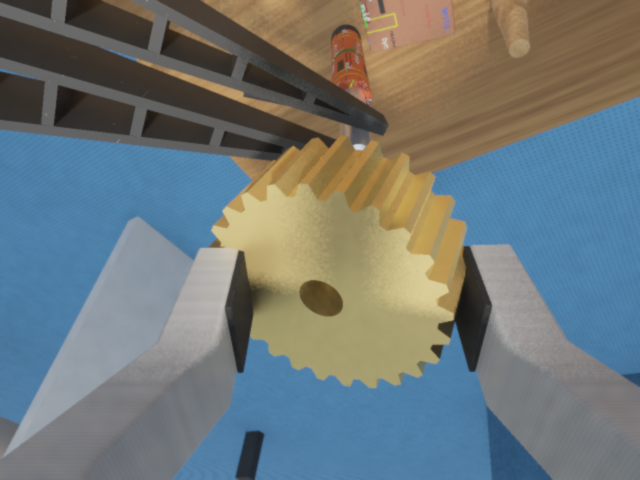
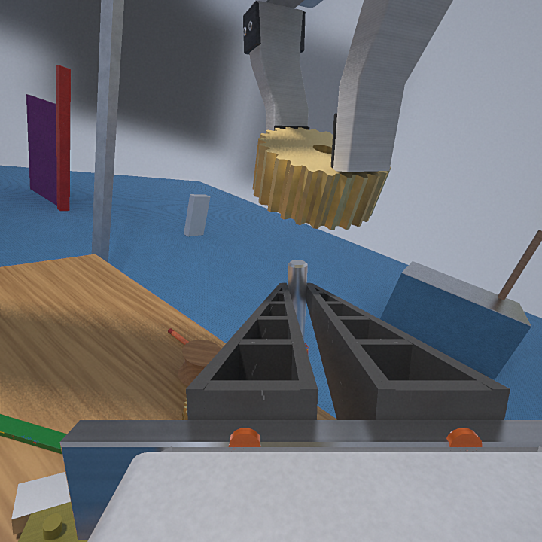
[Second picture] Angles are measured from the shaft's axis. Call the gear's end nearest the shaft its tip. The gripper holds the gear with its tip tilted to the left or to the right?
The tip is tilted to the left.
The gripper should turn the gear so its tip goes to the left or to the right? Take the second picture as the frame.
So the tip goes to the right.
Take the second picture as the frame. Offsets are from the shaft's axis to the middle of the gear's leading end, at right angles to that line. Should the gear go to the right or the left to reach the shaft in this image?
The left
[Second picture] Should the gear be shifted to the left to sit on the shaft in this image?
Yes
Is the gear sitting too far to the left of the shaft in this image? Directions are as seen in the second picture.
No
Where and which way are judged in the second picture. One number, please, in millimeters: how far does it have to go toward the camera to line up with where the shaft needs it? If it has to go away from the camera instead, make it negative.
+0.7 mm
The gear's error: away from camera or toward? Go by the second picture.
Away from the camera.
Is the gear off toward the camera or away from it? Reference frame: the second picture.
away
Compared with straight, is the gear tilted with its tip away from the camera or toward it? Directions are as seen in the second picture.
It's tilted with its tip away from the camera.
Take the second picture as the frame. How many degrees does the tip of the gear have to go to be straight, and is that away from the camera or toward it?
18.4°, toward the camera
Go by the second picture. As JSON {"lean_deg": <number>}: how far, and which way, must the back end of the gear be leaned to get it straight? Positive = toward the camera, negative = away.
{"lean_deg": -18.4}
